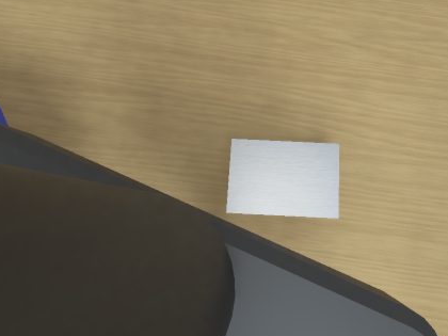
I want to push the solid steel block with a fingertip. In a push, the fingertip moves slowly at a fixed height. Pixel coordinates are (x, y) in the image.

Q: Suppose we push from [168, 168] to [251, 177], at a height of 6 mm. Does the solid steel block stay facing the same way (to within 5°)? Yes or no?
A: Yes

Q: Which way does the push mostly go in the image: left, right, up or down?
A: right
